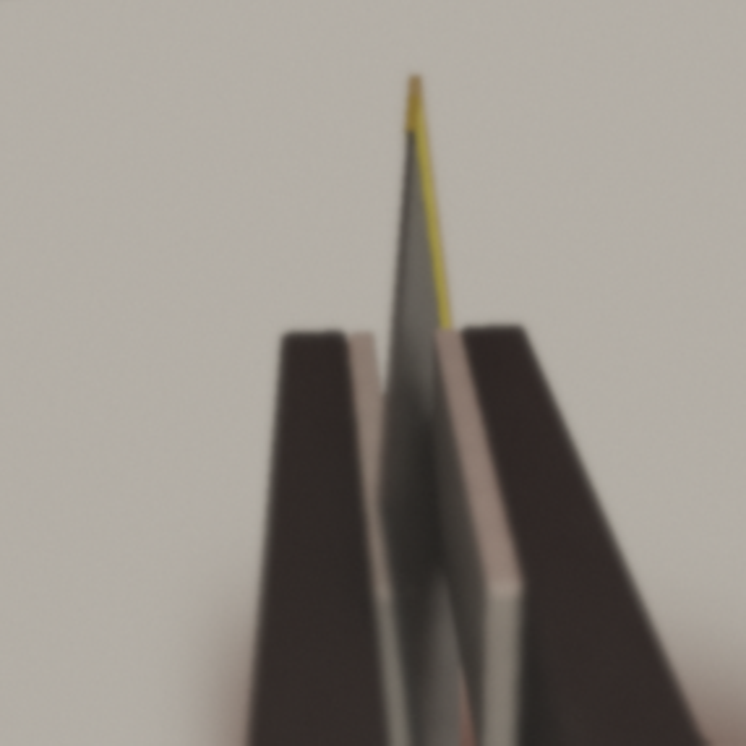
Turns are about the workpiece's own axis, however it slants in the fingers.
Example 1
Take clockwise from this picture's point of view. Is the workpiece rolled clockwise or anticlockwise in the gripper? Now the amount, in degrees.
7° anticlockwise
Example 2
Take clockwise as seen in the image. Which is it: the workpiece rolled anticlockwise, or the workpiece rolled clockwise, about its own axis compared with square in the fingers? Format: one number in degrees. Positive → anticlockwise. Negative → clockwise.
7
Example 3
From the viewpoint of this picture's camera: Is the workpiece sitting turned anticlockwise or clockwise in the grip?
Anticlockwise
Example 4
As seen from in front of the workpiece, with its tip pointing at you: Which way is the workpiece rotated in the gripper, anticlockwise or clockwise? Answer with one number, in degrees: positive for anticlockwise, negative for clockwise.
-7
